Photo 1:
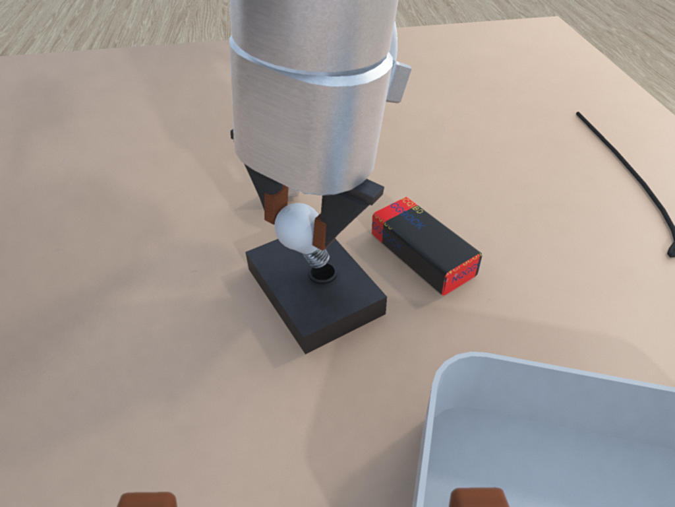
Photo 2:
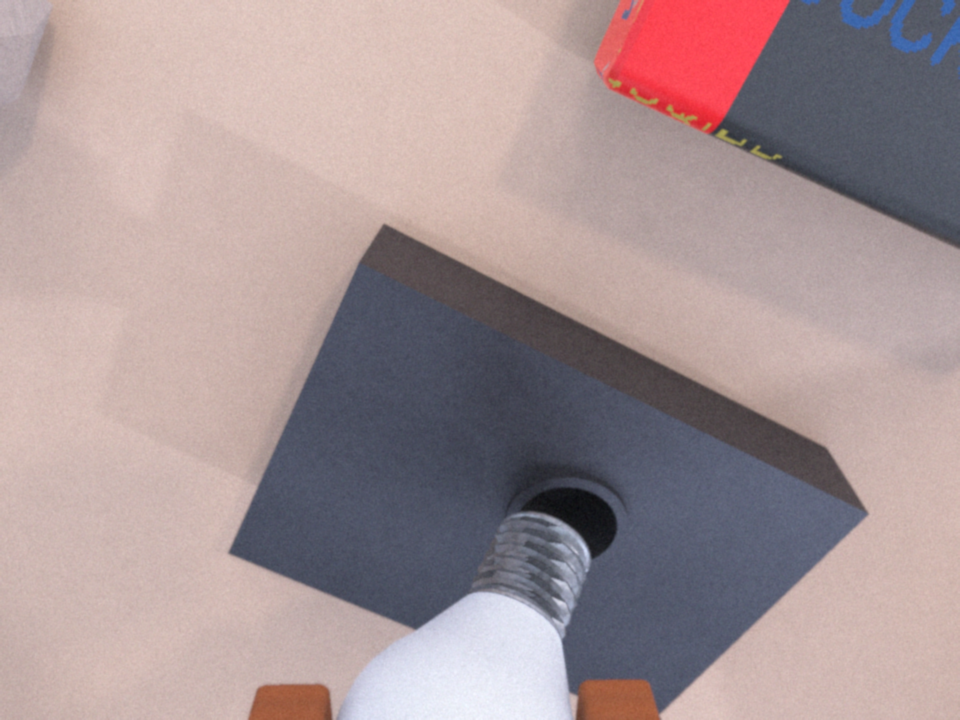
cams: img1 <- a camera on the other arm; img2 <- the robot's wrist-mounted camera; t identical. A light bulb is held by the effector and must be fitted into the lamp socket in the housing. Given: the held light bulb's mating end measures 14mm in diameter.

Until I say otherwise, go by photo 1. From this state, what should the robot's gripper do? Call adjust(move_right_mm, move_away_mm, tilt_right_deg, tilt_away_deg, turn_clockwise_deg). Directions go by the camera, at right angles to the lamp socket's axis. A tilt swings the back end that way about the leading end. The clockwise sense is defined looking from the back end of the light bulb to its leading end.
adjust(1.4, -3.9, 22, -2, 0)
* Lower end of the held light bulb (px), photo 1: (320, 260)
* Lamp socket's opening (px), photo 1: (322, 271)
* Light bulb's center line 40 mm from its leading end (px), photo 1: (291, 215)
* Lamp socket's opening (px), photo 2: (566, 527)
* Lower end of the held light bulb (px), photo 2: (545, 542)
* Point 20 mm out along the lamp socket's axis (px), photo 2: (572, 634)
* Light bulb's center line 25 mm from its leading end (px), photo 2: (475, 708)
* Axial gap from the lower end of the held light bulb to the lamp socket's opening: 6.1 mm
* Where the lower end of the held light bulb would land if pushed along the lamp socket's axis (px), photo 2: (544, 514)
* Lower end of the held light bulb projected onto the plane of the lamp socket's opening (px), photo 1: (320, 267)
